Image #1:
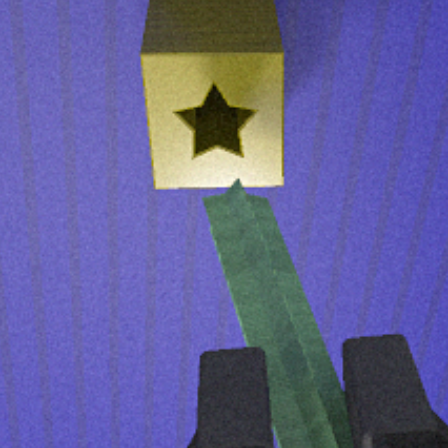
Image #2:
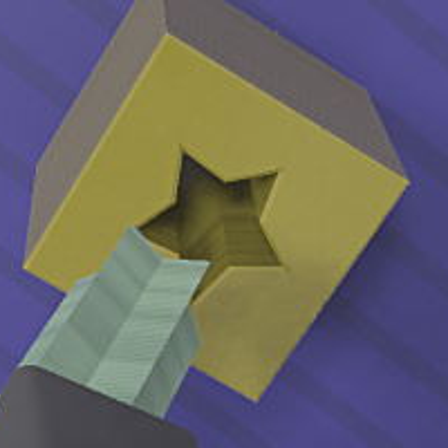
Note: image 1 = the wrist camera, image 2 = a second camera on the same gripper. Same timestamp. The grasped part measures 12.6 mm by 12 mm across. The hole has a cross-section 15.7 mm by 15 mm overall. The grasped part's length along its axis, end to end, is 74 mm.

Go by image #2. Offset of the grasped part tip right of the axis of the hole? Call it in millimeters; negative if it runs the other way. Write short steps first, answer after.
Tip at [147, 292], hole at [213, 227]
Gap along the axis ≈ 22.4 mm
Pushed straight in, it lands at [144, 217]
Its miss has a component of 67.8 px left
Scale that way ≈ 10.05 px/mm
Offset = 67.8 / 10.05 = 6.7 mm
So: -6.7
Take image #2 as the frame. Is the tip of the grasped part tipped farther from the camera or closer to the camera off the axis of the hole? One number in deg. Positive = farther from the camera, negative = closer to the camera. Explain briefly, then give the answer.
Tip at [147, 292]
10 mm back along its center line: [120, 338]
If it were straight, that would be at [149, 331]
The difference has a component of 4.9 px farther from the camera
At about 11.09 px/mm, that's 4.9 / 11.09 = 0.4 mm
Its rear end leans asin(0.4 / 10) = 2° that way, so its tip points closer to the camera
So: -2
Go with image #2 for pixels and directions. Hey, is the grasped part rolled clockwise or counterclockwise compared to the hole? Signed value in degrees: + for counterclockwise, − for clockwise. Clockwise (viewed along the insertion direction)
-9
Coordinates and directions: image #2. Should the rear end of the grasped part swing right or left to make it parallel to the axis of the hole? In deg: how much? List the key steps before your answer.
Tip at [147, 292]
10 mm back along its center line: [120, 338]
If it were straight, that would be at [149, 331]
The difference has a component of 29.8 px left
At about 11.75 px/mm, that's 29.8 / 11.75 = 2.5 mm
Its rear end leans asin(2.5 / 10) = 14° that way, so its tip points right
So: 14° right
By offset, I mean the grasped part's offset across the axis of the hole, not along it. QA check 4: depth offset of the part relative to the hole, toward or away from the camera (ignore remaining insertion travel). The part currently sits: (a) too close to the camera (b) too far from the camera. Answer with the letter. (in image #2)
a
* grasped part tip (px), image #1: [233, 206]
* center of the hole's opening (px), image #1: [216, 124]
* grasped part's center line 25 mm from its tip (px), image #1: [265, 297]
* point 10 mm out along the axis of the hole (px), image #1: [216, 145]
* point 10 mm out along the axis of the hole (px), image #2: [218, 259]
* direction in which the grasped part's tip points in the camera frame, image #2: [0.28, -0.52, 0.81]
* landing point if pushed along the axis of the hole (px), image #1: [231, 154]
